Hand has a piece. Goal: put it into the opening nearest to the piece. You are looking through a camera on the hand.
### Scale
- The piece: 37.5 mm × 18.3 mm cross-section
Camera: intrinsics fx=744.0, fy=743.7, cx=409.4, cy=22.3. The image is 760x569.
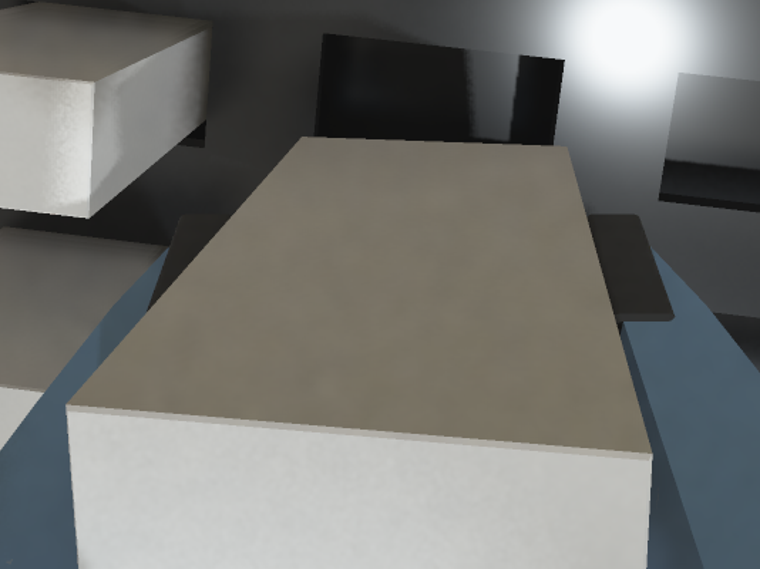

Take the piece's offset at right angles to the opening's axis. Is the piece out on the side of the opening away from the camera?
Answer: Yes

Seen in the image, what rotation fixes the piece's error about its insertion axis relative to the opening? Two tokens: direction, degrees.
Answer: clockwise 6

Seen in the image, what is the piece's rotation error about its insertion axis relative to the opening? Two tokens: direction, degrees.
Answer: anticlockwise 6

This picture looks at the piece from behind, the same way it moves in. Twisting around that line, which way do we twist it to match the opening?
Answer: Clockwise.

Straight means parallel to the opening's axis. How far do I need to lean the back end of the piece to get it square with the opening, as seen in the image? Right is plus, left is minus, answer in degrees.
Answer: 4°
